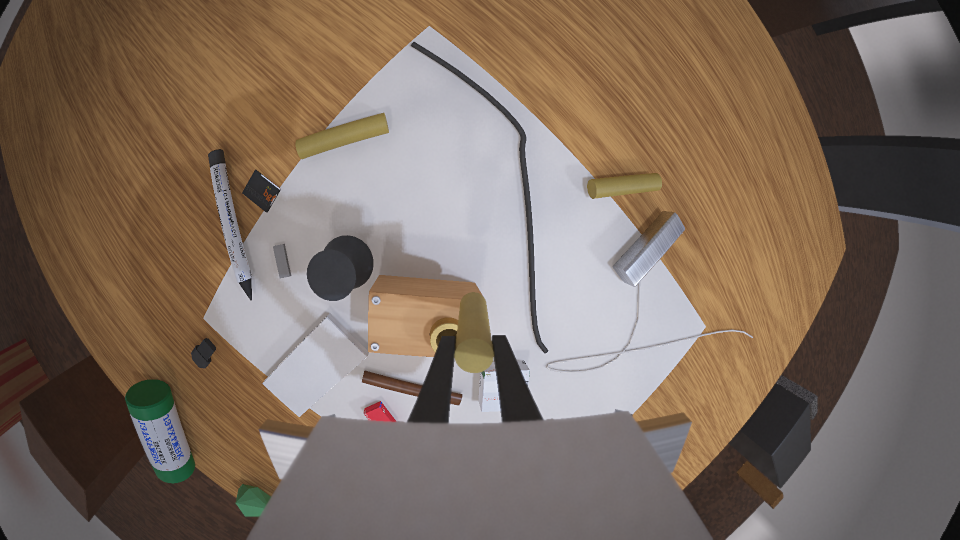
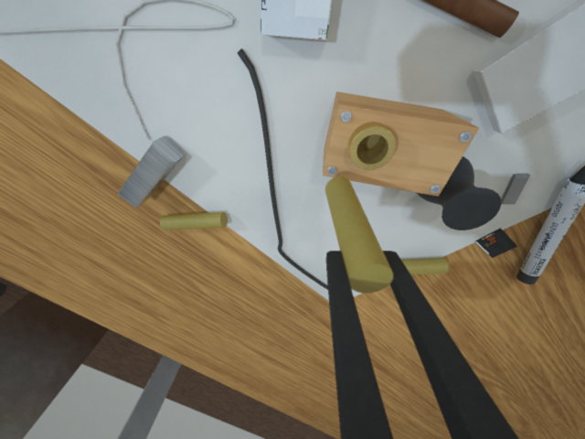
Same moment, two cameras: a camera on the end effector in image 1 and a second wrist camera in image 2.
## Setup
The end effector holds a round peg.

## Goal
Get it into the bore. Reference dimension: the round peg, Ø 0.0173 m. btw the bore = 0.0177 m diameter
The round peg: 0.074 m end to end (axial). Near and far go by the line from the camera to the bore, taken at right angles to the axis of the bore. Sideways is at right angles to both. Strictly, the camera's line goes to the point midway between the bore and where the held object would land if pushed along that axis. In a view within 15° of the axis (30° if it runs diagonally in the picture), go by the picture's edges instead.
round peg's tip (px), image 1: (473, 304)
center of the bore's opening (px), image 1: (449, 340)
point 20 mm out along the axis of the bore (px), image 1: (451, 353)
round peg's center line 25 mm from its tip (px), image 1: (473, 318)
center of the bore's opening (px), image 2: (372, 150)
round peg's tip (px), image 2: (338, 188)
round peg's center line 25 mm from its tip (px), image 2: (345, 209)
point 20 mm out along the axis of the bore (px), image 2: (378, 163)
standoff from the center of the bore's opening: 2 mm
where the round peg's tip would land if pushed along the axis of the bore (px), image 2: (338, 187)
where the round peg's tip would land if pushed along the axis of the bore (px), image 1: (472, 303)
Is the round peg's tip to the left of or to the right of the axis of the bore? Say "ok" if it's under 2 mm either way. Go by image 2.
left
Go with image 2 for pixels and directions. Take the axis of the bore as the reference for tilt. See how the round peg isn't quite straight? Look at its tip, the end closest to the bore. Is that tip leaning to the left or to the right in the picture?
Left
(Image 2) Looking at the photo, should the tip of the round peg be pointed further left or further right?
It should be pointed further right.
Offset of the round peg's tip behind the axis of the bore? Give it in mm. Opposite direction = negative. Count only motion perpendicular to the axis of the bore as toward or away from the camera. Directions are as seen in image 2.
18
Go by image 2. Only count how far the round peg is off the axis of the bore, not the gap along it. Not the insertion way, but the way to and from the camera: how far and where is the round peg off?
18 mm too far from the camera
